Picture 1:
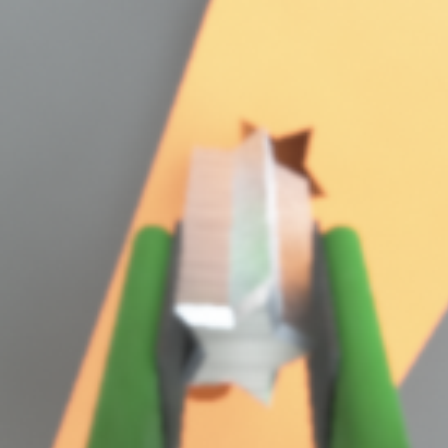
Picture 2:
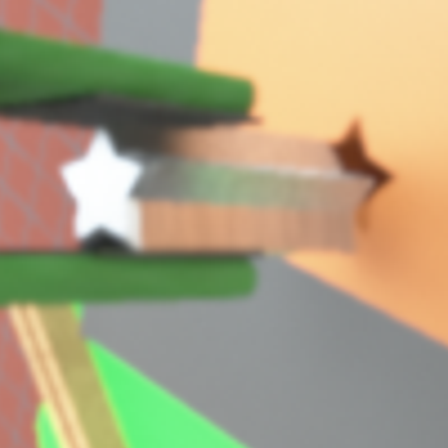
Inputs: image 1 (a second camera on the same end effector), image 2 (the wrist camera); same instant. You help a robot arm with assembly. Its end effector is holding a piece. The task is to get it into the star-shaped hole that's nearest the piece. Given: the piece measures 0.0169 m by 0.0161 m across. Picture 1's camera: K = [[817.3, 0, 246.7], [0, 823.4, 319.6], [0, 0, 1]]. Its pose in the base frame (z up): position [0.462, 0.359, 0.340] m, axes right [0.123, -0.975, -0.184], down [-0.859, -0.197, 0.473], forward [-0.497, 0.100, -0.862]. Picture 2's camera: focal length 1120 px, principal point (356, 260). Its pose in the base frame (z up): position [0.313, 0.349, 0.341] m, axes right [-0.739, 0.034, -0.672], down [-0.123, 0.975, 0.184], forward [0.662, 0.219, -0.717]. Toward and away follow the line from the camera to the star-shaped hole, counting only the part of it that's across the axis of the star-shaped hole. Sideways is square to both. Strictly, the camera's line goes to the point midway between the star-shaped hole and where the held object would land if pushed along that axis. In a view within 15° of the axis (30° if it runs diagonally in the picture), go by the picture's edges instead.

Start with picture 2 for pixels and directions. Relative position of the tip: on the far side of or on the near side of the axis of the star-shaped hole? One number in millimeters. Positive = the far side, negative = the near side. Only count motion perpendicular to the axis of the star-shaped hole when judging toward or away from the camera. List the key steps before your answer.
Picture 2: tip at (331, 203), star-shaped hole at (348, 175)
Picture 1: tip at (244, 177), star-shaped hole at (272, 171)
Let g be the gap along the axis, d the offset away from picture 2's camera, and s the offset downward in picture 2
s ≈ 3.4 mm
In picture 2 it looks 3.1 mm out along the axis: 0.69 g + 0.72 d - 0.01 s = 3.1
In picture 1 it looks 2.6 mm out along the axis: 0.35 g - 0.81 d + 0.47 s = 2.6
Solving: g = 4.0 mm, d = 0.5 mm
So: 0.5
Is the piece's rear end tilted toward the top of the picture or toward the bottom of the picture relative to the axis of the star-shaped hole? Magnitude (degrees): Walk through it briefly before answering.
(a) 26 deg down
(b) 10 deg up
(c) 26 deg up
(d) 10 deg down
Tip at (331, 203)
30 mm back along its center line: (176, 193)
If it were straight, that would be at (161, 239)
The difference has a component of 42.7 px toward the top of the picture
At about 8.32 px/mm, that's 42.7 / 8.32 = 5.1 mm
Its rear end leans asin(5.1 / 30) = 10° that way, so its tip points toward the bottom of the picture
So: b
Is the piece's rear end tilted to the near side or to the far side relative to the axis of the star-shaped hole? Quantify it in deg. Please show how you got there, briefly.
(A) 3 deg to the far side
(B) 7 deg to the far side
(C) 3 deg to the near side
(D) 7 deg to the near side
Tip at (331, 203)
30 mm back along its center line: (176, 193)
If it were straight, that would be at (161, 239)
The difference has a component of 19.6 px to the near side
At about 5.06 px/mm, that's 19.6 / 5.06 = 3.9 mm
Its rear end leans asin(3.9 / 30) = 7° that way, so its tip points to the far side
So: D
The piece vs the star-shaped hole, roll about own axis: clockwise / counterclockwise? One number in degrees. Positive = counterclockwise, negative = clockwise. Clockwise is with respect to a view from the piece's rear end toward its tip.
21
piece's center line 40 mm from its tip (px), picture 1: (243, 345)
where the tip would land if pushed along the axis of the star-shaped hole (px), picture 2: (350, 199)
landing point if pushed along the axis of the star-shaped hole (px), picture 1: (249, 168)
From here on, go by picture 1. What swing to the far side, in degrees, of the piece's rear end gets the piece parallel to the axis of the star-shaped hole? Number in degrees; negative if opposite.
-1
